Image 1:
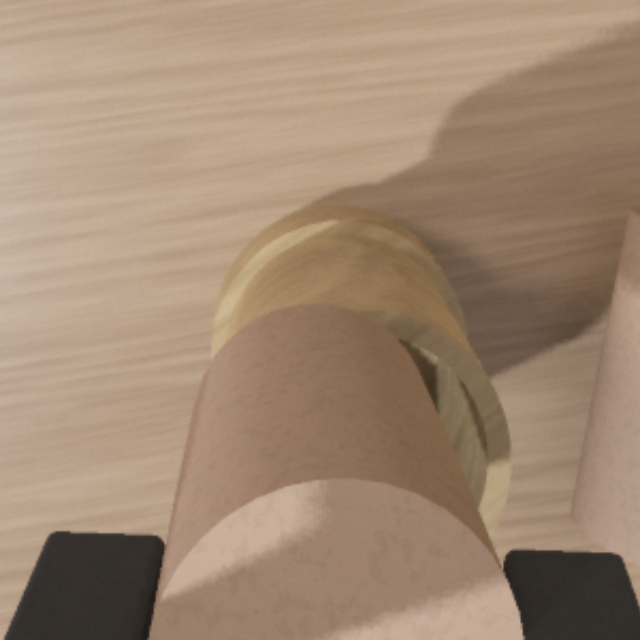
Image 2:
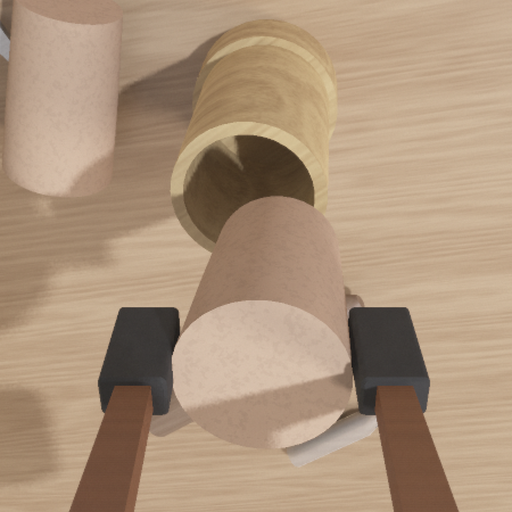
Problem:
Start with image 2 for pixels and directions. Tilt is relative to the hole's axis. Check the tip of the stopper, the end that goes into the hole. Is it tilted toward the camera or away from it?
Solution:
Away from it
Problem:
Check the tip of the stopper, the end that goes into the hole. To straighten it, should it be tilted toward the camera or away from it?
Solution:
Toward the camera
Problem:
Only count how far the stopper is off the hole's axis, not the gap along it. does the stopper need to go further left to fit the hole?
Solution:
yes
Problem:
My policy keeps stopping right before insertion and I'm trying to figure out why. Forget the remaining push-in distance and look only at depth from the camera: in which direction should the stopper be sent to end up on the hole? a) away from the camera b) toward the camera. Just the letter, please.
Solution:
b
